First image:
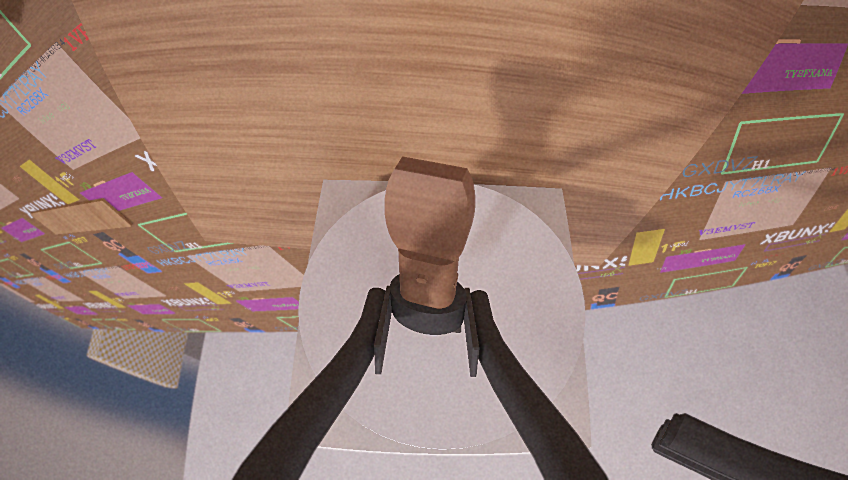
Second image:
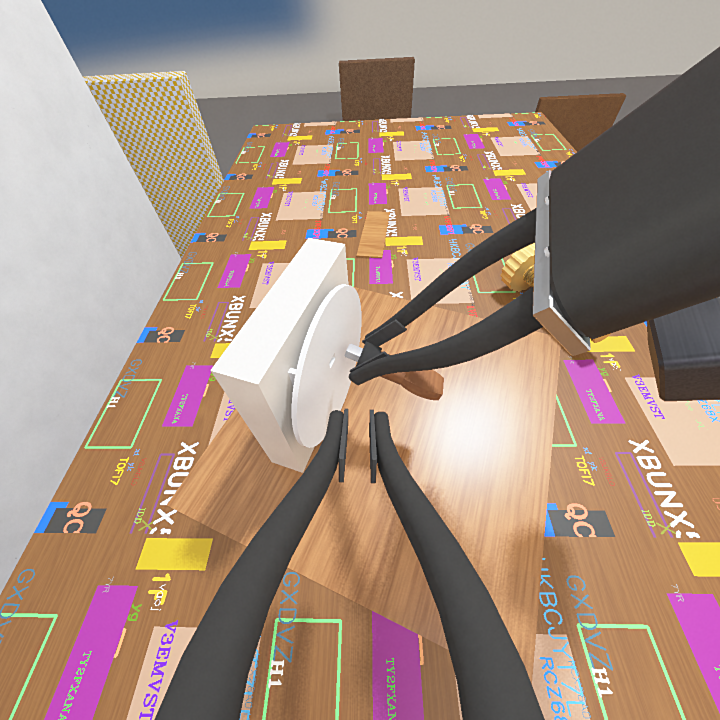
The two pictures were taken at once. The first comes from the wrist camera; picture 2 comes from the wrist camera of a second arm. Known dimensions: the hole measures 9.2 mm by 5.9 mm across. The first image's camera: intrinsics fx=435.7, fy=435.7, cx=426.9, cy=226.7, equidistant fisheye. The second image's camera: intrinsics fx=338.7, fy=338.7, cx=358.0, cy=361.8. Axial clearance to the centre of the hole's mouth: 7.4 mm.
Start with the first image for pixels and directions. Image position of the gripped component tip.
x=427, y=328
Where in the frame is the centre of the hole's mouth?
x=449, y=324
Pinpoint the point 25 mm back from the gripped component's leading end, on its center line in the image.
x=428, y=282
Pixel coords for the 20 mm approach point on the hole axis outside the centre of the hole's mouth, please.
x=453, y=305
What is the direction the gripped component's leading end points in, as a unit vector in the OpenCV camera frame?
[-0.01, 0.73, 0.68]
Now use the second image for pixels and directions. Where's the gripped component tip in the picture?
x=346, y=349
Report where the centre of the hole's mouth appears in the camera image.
x=332, y=360
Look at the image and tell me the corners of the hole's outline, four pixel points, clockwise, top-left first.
x=334, y=352, x=335, y=357, x=330, y=368, x=329, y=362
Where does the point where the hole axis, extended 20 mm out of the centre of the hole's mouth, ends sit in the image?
x=361, y=367
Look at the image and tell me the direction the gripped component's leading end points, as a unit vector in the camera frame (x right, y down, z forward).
[-0.92, -0.38, -0.01]
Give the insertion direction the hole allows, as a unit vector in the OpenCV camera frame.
[-0.94, -0.24, 0.23]
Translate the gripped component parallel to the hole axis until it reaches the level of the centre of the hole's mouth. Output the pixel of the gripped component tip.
x=336, y=347
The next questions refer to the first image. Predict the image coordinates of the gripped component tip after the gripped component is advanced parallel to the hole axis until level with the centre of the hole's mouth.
x=426, y=334
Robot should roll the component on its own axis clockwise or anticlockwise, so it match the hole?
anticlockwise
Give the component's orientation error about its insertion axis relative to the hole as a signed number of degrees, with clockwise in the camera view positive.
16°
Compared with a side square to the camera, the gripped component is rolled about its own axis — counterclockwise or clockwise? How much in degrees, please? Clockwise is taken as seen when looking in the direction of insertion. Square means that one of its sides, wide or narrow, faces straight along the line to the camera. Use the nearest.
16° clockwise
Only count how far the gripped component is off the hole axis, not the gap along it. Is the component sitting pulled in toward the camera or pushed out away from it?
Pulled in toward the camera, 5.0 mm.
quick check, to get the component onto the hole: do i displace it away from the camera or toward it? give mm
away from the camera, 5.0 mm
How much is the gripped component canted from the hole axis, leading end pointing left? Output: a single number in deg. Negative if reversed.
-3
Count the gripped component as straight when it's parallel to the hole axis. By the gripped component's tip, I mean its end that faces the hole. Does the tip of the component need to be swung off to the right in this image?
No.
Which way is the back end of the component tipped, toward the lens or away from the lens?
Away from the lens
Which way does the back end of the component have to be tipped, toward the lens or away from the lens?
Toward the lens
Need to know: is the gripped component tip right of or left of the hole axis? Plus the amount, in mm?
7.5 mm left
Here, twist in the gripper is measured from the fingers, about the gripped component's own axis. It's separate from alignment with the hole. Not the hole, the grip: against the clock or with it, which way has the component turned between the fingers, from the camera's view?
with
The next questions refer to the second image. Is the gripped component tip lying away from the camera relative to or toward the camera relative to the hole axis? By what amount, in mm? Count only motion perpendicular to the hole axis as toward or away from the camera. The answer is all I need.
1.4 mm away
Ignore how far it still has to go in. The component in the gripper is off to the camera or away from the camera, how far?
Away from the camera, 1.4 mm.
